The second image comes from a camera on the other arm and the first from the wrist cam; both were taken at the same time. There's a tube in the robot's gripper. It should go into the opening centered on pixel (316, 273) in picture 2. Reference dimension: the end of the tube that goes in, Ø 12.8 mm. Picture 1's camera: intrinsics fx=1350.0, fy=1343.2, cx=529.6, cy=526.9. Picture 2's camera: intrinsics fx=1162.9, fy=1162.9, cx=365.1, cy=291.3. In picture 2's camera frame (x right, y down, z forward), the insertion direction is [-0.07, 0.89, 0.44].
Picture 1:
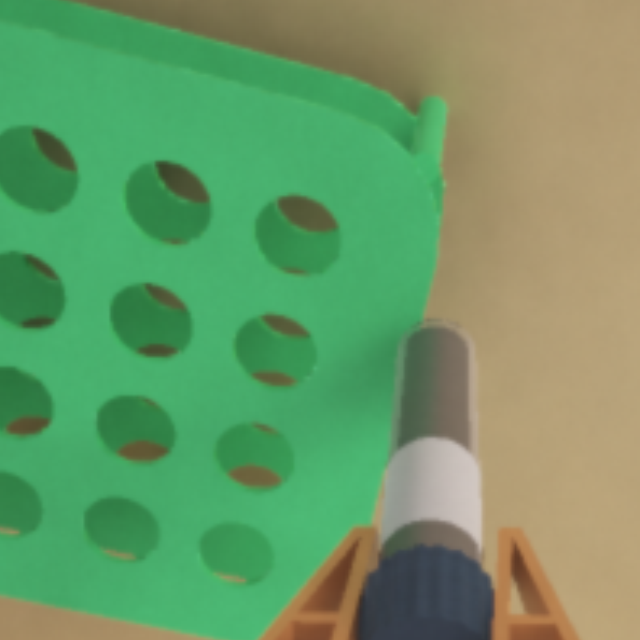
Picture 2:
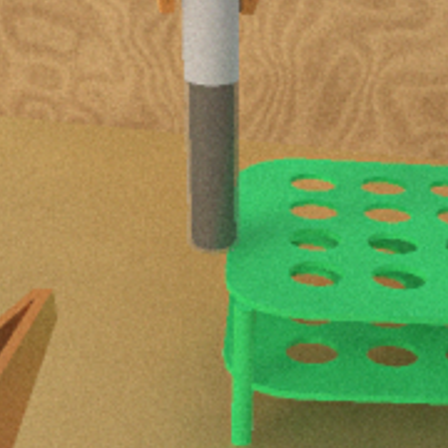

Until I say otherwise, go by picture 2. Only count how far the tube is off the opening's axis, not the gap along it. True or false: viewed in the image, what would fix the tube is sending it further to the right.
True
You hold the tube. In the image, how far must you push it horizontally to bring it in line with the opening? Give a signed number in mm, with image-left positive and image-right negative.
-25.5 mm
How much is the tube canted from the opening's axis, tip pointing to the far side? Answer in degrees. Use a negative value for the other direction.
0
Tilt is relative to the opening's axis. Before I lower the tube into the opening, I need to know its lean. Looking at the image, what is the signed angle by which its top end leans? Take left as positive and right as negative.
2°
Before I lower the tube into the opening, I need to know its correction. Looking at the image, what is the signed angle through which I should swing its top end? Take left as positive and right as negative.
-2°
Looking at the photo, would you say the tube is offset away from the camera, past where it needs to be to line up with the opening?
Yes
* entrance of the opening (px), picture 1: (297, 237)
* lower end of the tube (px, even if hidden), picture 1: (436, 352)
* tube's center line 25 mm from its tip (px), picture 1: (434, 420)
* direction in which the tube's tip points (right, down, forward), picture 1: [-0.05, -0.52, 0.86]
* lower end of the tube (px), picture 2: (214, 245)
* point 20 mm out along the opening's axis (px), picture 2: (321, 196)
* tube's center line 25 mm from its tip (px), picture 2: (212, 150)
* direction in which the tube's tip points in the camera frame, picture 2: [-0.05, 0.89, 0.45]
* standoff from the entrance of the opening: 0.3 mm
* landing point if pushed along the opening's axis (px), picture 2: (214, 246)
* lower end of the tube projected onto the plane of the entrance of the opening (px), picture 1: (436, 351)
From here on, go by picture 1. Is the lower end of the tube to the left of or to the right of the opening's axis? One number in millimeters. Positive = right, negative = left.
25.5
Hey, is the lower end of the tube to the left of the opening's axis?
no
